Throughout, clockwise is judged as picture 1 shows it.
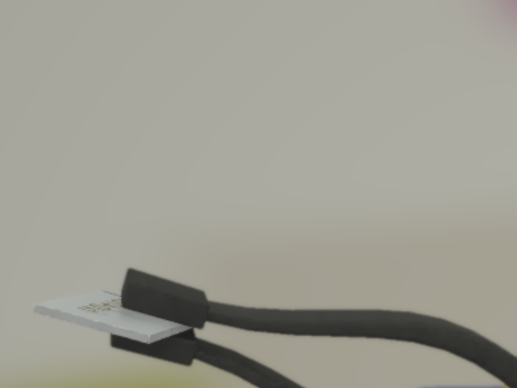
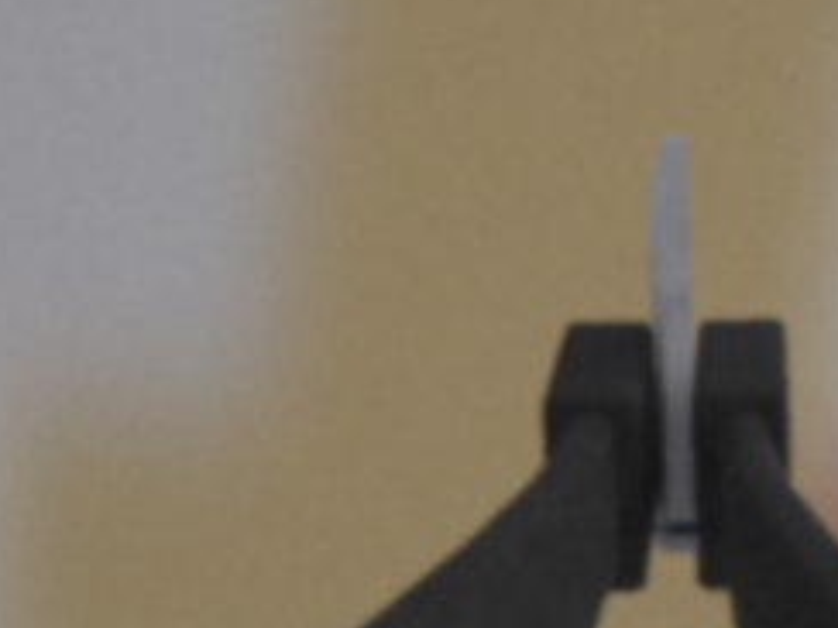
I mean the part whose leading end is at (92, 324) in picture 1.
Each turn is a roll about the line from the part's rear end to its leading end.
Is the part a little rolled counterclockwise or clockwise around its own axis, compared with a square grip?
Counterclockwise

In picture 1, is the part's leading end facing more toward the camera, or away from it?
Toward

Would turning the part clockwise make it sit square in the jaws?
Yes
